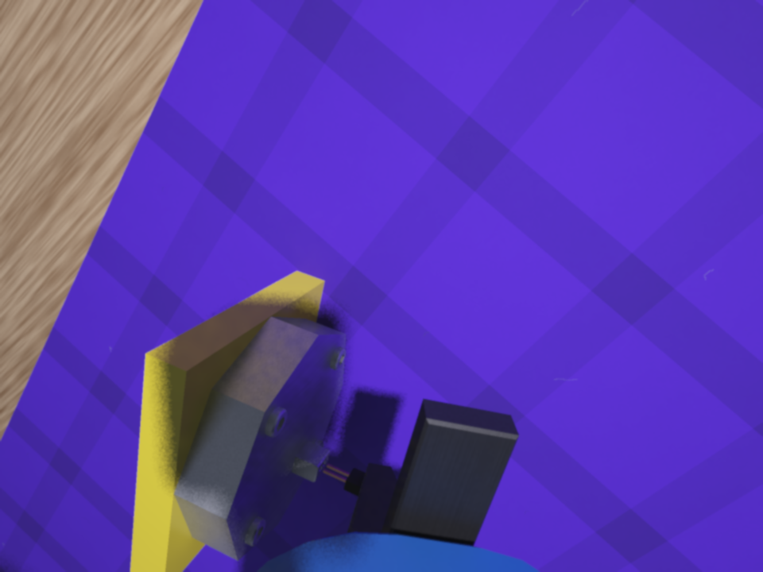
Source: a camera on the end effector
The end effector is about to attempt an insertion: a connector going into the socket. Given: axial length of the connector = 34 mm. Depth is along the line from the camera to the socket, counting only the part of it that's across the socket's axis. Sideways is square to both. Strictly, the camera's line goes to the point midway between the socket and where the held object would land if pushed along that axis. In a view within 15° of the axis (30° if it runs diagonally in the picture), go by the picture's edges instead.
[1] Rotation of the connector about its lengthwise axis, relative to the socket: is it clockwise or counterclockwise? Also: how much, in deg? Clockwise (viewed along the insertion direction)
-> Unclear from this view: somewhere between 5.0° clockwise and 34.0° counterclockwise. I'd look again from closer, or from another side.
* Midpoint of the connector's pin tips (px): (325, 467)
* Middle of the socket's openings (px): (322, 466)
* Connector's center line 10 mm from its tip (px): (356, 481)
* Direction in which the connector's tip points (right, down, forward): [-0.92, -0.33, 0.22]
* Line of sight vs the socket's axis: 78.3°
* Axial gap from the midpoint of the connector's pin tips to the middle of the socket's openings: 1.0 mm
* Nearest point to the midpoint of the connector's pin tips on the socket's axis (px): (325, 467)
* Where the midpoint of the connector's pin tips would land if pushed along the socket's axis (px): (322, 466)
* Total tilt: 0.3°
